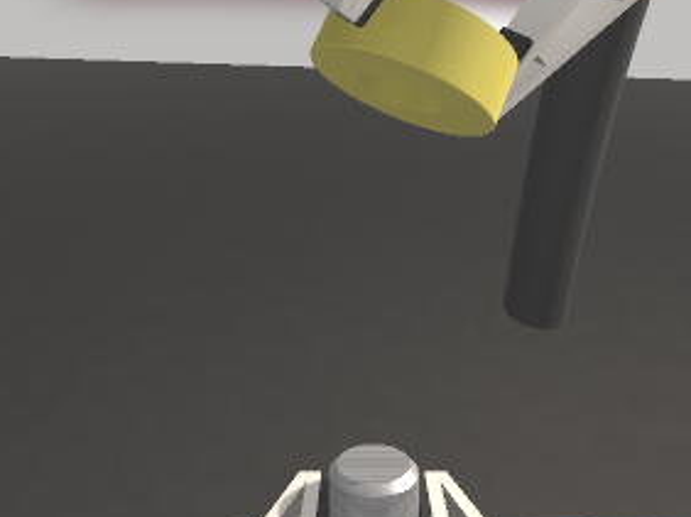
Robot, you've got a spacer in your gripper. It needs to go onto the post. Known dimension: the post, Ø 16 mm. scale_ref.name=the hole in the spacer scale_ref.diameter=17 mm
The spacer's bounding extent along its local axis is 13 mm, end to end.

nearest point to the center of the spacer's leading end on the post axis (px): [372, 91]
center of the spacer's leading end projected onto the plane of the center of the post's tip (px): [400, 445]
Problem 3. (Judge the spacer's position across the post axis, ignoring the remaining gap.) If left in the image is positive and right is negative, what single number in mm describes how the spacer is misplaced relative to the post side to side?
-5.0 mm
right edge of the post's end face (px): [410, 463]
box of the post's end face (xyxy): [337, 444, 410, 483]
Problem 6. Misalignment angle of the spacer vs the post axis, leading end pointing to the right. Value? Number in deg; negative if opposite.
-23
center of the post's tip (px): [373, 462]
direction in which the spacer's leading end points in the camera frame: [-0.39, 0.90, -0.21]
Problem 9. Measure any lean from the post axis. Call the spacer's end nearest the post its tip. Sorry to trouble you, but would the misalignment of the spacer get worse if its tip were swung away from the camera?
No
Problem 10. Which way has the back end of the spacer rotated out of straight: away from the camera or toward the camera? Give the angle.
Away from the camera, 11°
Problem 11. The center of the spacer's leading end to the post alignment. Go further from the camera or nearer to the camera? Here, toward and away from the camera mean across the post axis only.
nearer
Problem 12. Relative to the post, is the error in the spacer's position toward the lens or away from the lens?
Away from the lens
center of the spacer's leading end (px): [399, 94]
